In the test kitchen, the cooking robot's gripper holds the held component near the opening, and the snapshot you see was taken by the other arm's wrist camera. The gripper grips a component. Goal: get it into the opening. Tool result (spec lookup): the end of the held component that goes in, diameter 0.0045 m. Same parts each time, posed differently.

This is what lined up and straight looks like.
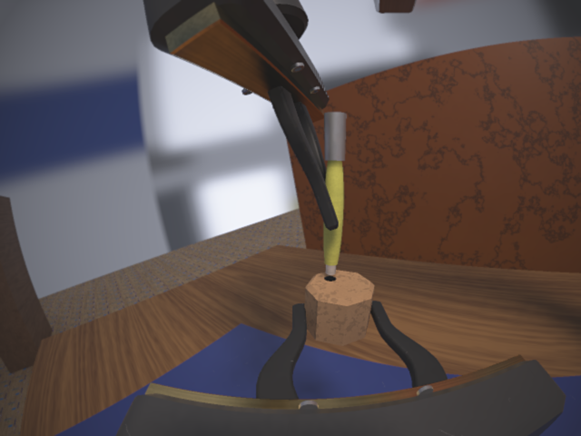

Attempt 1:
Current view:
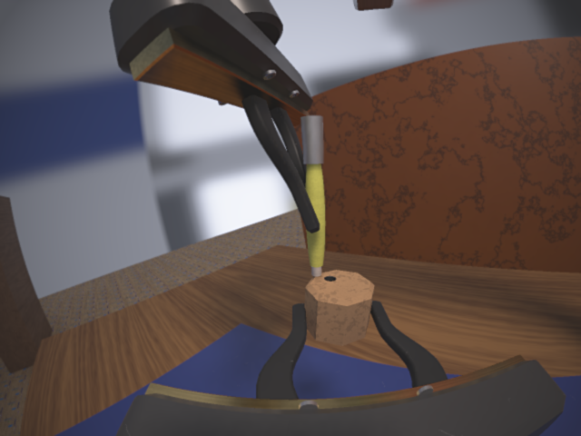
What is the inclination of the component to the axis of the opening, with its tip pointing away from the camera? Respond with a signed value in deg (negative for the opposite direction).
+1
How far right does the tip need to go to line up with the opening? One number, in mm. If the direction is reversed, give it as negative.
+6
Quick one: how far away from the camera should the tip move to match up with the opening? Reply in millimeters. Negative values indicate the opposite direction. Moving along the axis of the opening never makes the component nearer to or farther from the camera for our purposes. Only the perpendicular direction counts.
-1
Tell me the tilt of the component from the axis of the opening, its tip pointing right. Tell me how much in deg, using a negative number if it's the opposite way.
+3
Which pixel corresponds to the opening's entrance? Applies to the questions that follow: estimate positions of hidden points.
[330, 278]

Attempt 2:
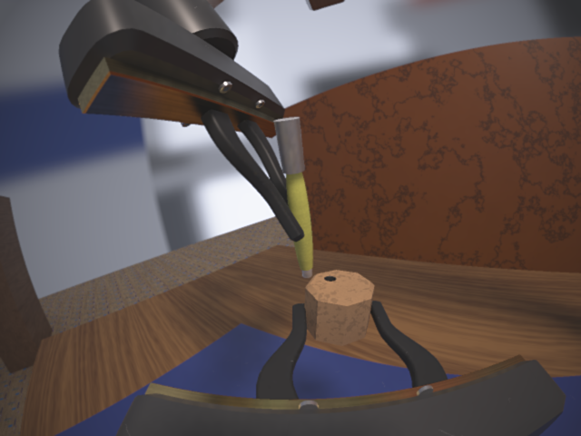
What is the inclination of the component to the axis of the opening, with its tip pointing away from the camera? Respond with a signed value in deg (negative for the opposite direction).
+14
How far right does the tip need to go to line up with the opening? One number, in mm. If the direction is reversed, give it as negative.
+11
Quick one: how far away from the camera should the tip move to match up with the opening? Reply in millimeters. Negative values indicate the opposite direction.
-1
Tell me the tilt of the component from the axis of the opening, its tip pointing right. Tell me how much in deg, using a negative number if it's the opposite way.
+6
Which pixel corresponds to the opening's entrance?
[330, 278]

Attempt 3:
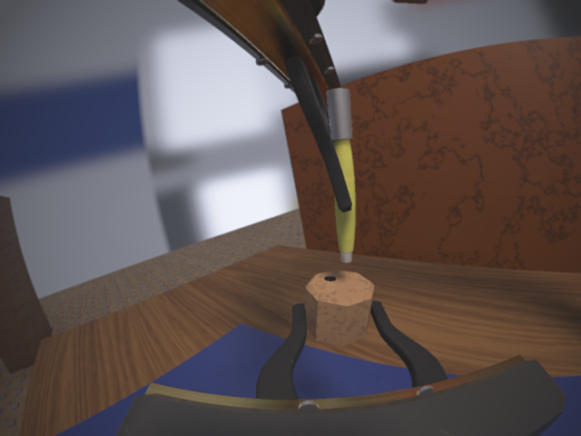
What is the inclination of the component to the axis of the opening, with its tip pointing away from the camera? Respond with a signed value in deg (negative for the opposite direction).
+1
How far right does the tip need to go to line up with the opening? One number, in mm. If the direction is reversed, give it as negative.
-7
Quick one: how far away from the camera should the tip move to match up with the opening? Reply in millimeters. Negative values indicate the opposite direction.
+5
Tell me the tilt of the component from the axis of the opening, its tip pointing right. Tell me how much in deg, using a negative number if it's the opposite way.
+4
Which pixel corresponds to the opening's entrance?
[330, 278]

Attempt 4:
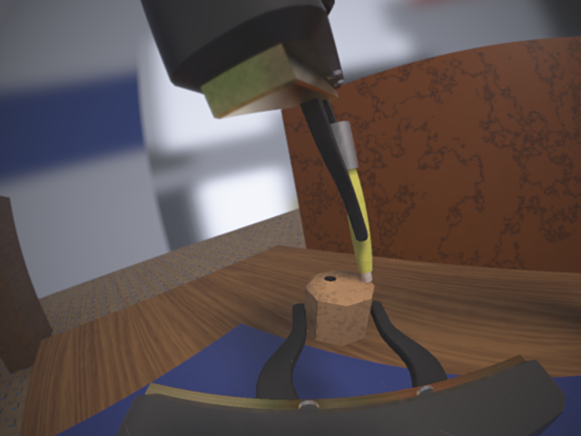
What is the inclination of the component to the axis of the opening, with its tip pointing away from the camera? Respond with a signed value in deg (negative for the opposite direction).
-2
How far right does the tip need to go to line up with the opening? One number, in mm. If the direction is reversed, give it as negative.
-17
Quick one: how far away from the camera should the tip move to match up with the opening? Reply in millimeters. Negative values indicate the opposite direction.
0
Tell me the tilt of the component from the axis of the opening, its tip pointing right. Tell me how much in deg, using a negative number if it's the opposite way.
+13
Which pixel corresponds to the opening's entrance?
[330, 278]

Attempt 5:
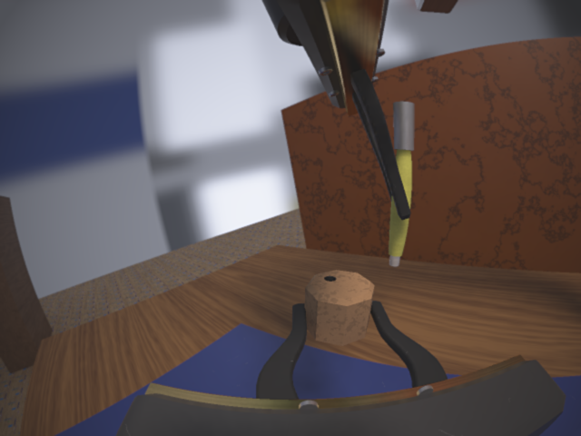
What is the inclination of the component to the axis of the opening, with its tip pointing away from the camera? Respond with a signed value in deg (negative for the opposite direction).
0
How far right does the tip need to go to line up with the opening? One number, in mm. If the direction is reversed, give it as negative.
-28
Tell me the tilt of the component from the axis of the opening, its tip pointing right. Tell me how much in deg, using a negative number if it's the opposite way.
0
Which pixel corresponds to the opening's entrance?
[330, 278]

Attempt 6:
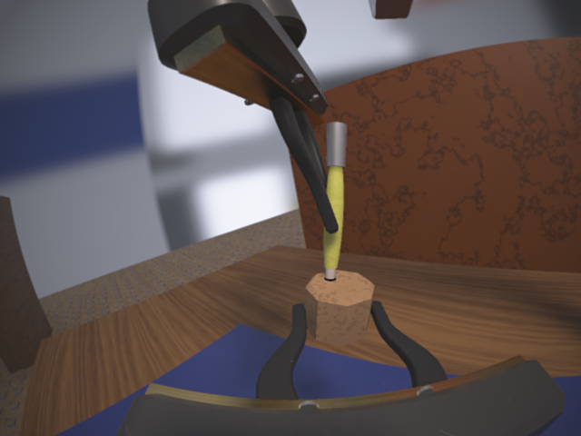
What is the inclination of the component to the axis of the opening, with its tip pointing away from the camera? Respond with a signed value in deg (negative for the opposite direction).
-10
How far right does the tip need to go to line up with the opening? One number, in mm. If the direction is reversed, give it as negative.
0
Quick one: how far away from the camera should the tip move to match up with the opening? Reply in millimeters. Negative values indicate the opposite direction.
0
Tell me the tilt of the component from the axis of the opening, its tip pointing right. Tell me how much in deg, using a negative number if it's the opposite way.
-1
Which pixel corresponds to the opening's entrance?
[330, 278]

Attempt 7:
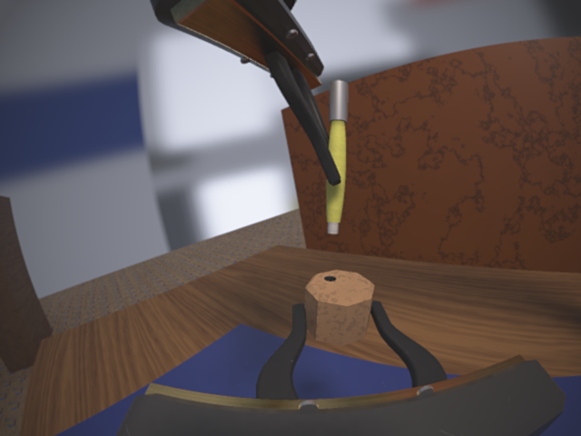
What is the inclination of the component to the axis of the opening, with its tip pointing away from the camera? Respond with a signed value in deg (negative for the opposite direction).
-11
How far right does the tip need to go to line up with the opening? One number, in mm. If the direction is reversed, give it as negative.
0
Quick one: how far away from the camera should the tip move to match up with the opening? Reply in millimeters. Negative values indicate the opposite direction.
-2
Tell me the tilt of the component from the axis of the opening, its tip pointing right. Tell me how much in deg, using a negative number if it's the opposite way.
-2
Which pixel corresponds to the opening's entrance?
[330, 278]
